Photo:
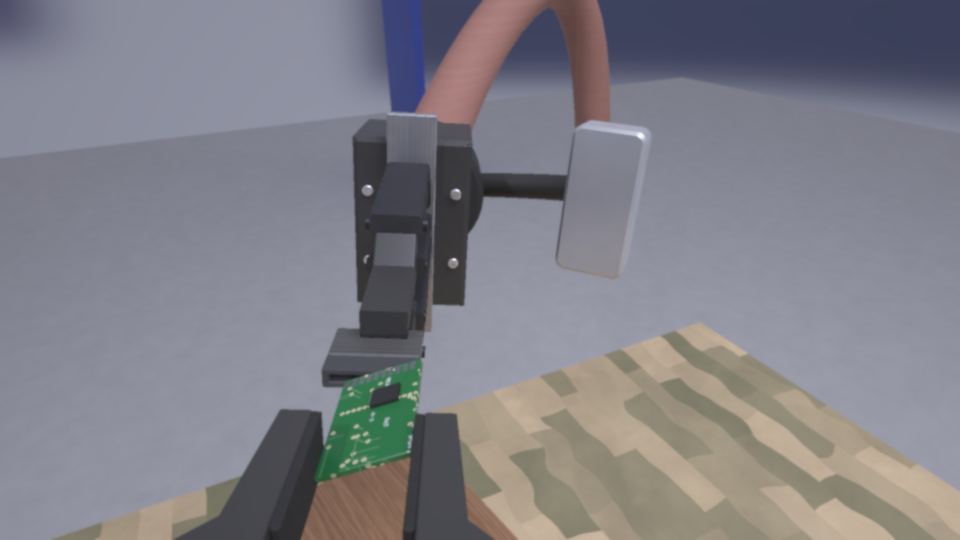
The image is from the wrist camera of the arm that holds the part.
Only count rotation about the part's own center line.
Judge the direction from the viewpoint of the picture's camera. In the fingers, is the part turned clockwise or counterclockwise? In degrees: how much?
21° counterclockwise

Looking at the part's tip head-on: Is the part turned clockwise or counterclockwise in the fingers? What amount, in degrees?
21° clockwise

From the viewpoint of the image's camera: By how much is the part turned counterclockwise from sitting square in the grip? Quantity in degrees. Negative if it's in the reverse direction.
21

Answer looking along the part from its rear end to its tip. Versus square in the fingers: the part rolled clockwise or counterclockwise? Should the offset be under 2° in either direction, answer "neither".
Counterclockwise
